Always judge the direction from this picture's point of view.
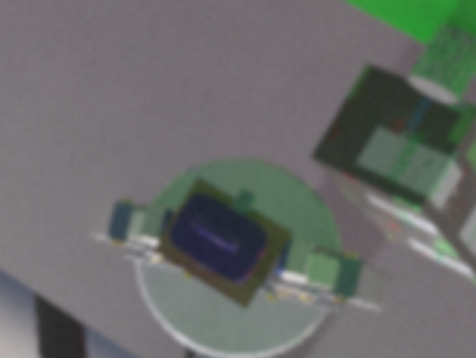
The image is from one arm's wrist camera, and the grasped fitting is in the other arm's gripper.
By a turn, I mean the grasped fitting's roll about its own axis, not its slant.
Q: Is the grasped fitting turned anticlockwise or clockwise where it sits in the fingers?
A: Clockwise
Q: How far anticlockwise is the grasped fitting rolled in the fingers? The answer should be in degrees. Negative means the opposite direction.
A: -18
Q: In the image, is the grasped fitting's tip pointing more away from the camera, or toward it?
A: Toward
